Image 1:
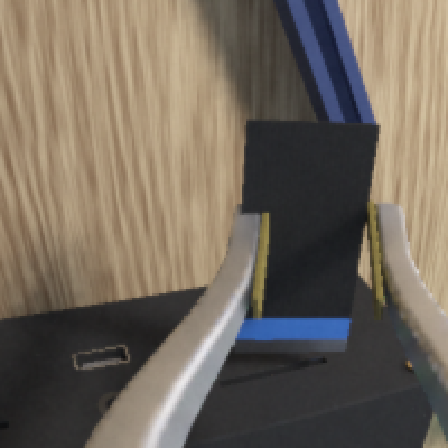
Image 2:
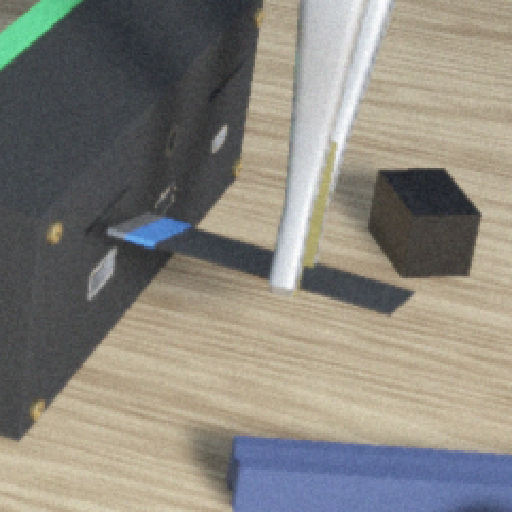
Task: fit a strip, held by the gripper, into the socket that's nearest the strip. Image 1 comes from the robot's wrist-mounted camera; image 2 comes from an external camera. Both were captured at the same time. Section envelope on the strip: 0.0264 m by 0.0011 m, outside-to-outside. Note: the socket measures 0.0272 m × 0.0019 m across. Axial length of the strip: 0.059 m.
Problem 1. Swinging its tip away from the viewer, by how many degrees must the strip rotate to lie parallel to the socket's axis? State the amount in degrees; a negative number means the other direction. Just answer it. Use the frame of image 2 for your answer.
0
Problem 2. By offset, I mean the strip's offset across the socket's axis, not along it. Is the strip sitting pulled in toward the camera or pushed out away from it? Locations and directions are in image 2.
Pulled in toward the camera, 3.2 mm.
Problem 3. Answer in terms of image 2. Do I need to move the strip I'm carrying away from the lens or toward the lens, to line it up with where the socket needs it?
I need to move it away from the lens.
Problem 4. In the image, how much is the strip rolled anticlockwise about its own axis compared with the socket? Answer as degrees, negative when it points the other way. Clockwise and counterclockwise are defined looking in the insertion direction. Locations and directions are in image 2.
-18
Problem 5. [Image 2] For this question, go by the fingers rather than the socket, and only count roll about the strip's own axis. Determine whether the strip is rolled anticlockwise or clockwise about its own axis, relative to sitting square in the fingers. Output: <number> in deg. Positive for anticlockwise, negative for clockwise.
8
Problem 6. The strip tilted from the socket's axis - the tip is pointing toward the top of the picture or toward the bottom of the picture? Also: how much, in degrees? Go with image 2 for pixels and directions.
1° up
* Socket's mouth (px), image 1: (274, 371)
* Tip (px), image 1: (290, 350)
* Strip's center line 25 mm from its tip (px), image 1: (299, 265)
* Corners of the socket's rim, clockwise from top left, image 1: (219, 380), (323, 356), (326, 361), (221, 386)
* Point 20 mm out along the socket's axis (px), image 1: (280, 307)
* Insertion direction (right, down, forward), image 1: [-0.09, 0.88, 0.47]
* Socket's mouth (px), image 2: (109, 209)
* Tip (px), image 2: (128, 223)
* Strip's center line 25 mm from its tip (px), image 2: (240, 255)
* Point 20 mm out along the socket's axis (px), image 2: (197, 233)
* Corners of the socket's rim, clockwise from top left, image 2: (132, 180), (132, 187), (84, 239), (85, 231)
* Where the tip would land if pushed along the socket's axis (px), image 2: (102, 215)
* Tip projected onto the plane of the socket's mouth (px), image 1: (288, 368)
